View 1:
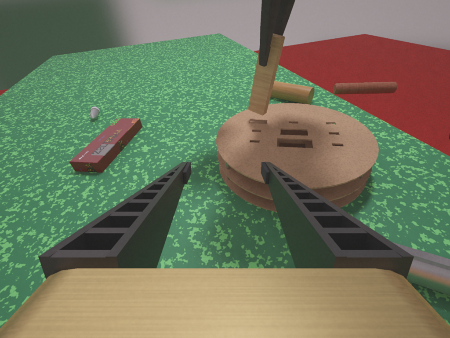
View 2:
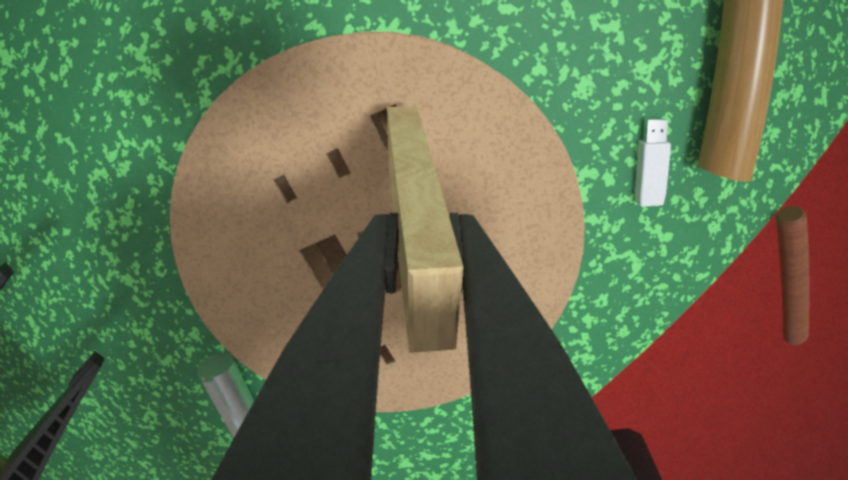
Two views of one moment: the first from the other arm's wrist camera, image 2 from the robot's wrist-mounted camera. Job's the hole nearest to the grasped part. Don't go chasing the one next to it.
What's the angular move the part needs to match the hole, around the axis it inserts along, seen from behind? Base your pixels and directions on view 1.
24.1 degrees counterclockwise
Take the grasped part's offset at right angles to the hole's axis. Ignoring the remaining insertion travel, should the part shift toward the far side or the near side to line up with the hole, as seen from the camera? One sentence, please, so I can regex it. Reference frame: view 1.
It should shift toward the near side.
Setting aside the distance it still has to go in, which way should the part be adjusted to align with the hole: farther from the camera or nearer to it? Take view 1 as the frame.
Nearer
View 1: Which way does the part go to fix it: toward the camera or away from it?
Toward the camera, 4.3 mm.
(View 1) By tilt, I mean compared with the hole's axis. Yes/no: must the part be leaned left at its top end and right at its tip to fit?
yes
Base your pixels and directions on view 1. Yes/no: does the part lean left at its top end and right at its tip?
no
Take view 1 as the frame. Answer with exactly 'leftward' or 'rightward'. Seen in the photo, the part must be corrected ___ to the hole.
rightward
